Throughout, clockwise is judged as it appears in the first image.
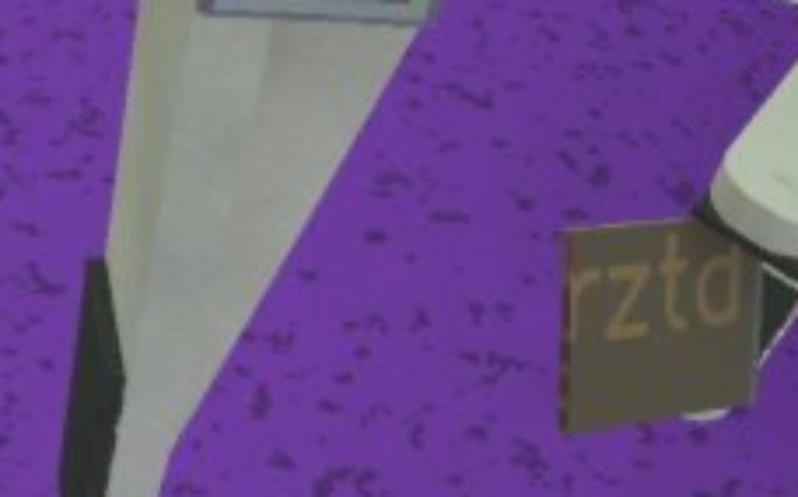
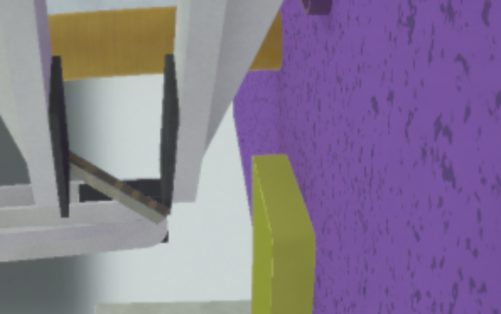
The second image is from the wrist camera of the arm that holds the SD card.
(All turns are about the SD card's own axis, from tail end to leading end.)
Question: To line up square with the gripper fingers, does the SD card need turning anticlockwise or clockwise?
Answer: clockwise
